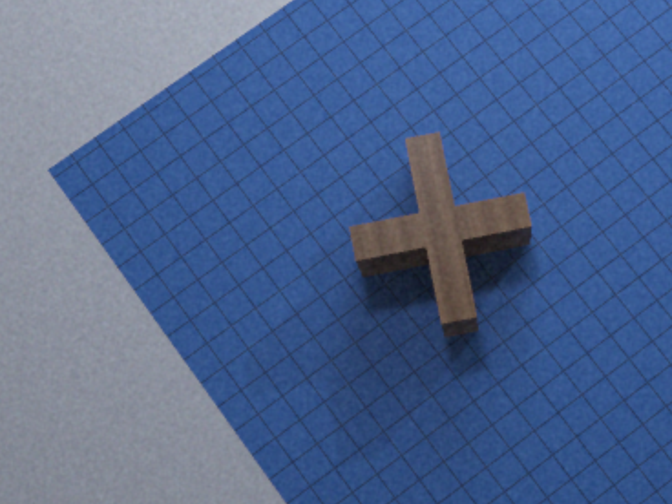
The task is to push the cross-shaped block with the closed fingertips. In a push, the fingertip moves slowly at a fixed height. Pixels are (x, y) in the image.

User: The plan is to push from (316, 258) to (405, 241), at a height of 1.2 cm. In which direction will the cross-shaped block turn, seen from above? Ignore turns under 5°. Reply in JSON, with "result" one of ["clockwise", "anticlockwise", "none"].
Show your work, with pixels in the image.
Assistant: In the image, it goes mostly right.
The center of mass is at (442, 235).
The push's line passes through the center of mass.
Pushing right, through the center of mass, slides it with almost no turn.
Answer: {"result": "none"}
